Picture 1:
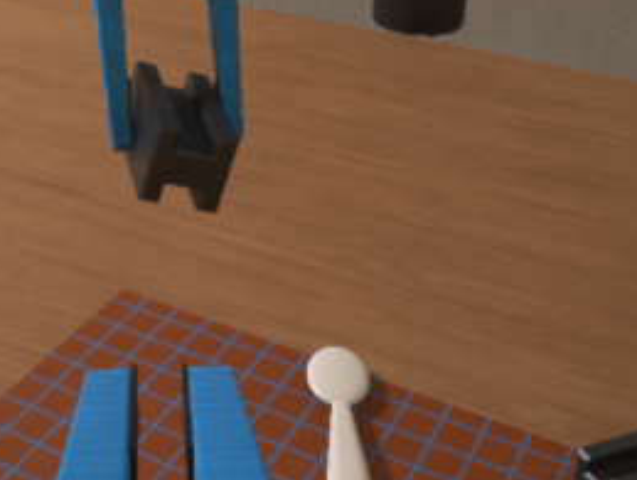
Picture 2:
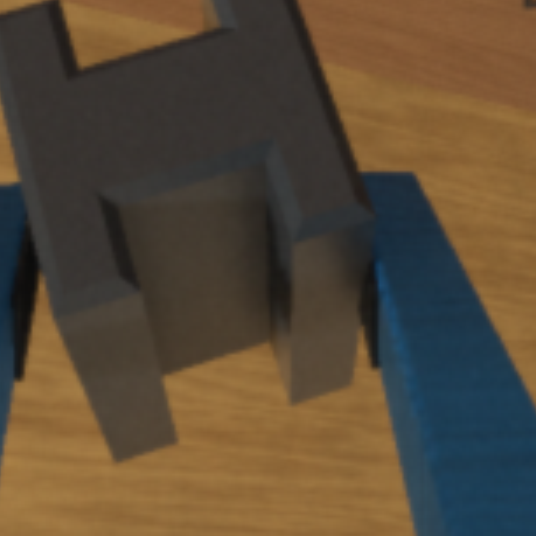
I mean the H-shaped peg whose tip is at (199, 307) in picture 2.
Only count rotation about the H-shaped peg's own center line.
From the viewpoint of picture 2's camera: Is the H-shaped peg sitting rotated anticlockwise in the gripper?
Yes
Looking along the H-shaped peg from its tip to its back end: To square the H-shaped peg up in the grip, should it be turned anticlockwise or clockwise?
Anticlockwise
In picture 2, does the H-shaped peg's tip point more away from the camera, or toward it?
Away
